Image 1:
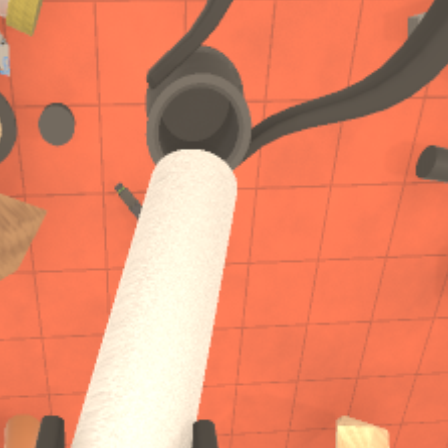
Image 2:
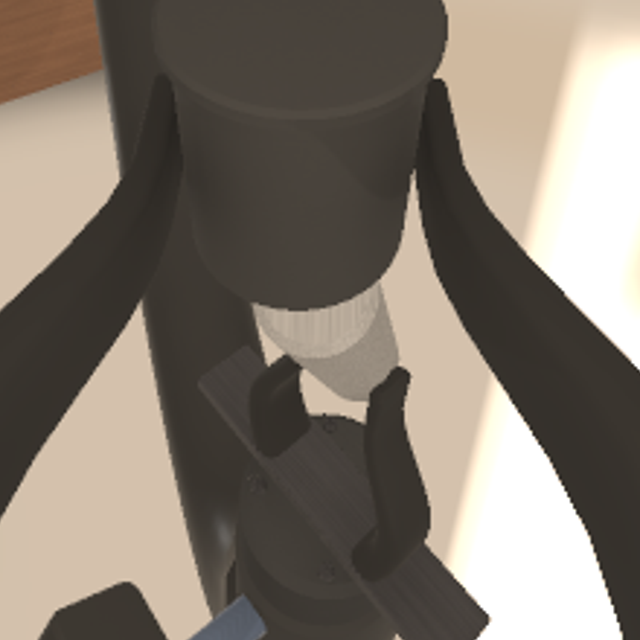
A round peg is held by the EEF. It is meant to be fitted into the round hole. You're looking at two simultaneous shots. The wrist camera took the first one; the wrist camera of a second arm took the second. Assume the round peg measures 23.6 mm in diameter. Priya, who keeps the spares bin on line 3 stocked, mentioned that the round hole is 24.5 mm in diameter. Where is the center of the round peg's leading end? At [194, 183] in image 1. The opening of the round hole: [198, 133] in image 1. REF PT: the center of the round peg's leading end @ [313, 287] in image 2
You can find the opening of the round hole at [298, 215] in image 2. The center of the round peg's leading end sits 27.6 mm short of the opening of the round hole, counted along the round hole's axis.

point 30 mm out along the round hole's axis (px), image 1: [203, 166]
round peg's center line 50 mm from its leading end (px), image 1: [160, 328]

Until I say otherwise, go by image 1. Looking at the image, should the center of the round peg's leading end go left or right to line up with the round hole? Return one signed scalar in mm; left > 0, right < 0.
-2.7

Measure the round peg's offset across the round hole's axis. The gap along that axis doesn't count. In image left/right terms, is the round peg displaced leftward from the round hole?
Yes
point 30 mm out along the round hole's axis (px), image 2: [297, 318]

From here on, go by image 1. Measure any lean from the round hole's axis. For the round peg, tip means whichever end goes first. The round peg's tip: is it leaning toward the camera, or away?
toward

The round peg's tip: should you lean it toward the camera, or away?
away
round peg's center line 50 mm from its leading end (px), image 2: [341, 331]

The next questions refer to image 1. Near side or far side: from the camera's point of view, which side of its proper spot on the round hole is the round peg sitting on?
Far side

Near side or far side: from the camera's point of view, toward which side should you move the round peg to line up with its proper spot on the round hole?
Near side
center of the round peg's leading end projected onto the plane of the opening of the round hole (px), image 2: [317, 191]
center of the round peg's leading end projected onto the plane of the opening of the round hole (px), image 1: [191, 151]
